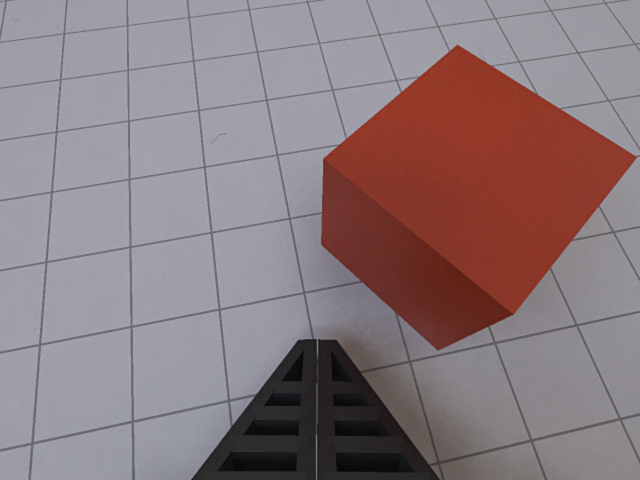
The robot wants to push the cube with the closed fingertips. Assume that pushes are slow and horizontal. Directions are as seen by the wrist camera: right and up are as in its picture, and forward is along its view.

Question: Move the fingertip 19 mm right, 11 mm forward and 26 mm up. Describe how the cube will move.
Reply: It slides, and turns clockwise by about 10° (seen from above).
